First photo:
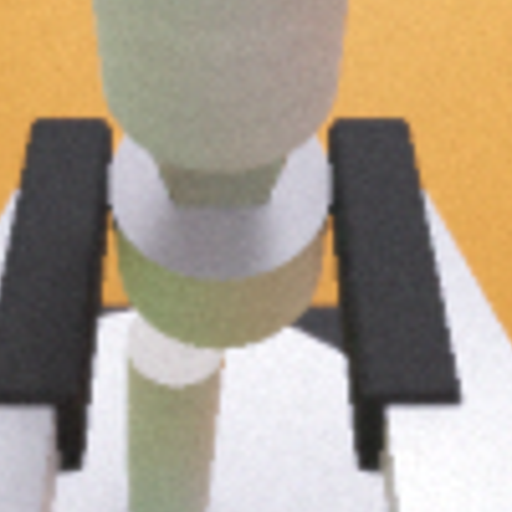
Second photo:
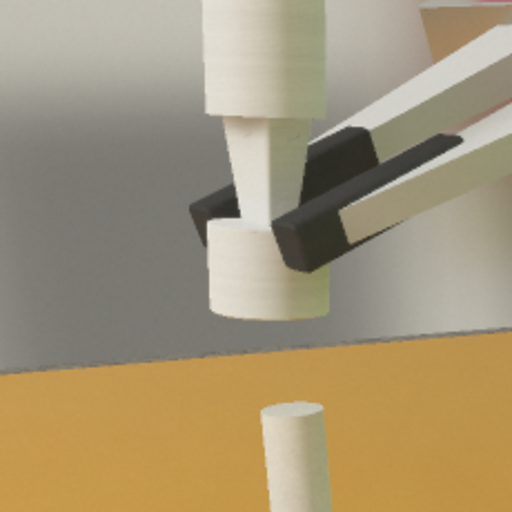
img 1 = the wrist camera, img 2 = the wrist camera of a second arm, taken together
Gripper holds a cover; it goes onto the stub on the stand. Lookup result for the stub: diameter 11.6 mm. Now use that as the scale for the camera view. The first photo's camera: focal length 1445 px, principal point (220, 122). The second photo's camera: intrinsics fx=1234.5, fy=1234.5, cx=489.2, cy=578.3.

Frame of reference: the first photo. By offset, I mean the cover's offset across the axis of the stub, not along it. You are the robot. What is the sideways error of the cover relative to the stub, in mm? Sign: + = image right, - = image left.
+4.1 mm
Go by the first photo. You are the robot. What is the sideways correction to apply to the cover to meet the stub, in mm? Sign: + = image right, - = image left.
-4.1 mm
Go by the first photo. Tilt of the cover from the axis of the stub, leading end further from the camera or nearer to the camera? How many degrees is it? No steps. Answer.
4° further
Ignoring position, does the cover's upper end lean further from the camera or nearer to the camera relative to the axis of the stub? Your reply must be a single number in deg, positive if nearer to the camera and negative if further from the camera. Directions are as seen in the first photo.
4
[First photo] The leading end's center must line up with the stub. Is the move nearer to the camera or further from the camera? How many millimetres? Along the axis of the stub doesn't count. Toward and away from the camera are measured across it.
0.4 mm nearer
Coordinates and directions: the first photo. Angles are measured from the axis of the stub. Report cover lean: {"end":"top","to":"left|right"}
{"end":"top","to":"left"}
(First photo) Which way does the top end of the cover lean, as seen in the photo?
Left
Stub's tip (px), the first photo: (176, 340)
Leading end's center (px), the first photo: (220, 257)
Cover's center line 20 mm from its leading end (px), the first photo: (220, 155)
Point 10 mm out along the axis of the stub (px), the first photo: (178, 295)
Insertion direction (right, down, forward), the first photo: [-0.05, 0.60, 0.80]
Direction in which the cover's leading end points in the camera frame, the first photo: [0.00, 0.56, 0.83]
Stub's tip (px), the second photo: (292, 409)
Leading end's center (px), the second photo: (270, 310)
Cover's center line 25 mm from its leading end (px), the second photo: (267, 167)
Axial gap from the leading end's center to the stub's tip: 17.8 mm
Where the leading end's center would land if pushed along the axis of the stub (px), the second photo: (279, 406)
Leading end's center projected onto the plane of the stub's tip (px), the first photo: (212, 339)
